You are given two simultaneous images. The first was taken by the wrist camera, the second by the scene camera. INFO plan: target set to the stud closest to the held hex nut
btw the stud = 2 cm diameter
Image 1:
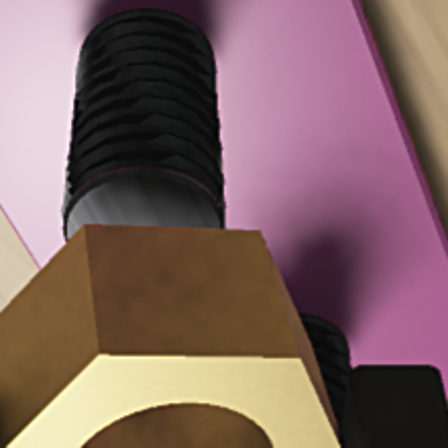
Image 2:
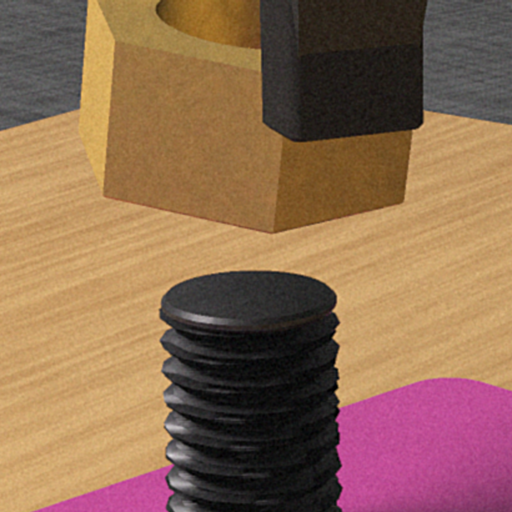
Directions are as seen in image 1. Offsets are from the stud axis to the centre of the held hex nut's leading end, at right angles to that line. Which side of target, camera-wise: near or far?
Far.
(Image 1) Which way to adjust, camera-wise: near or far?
Near.
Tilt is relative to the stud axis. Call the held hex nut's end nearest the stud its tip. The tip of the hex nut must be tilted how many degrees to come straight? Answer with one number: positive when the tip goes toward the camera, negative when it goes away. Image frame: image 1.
+4.4°
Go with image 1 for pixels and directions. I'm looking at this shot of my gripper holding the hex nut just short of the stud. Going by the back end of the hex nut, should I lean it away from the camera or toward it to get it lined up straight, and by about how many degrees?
Away from the camera, 4.4°
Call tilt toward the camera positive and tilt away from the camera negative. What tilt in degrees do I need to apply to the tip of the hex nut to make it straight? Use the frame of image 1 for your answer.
+4.4°
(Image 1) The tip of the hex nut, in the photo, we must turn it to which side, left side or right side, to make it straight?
right
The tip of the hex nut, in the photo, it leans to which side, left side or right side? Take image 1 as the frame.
left
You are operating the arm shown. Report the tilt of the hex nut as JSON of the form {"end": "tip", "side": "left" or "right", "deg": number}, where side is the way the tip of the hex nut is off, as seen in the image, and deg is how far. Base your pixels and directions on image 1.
{"end": "tip", "side": "left", "deg": 8.0}
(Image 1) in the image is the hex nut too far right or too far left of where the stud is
too far right
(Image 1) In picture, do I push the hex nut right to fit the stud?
No
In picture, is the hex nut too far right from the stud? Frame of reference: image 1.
Yes
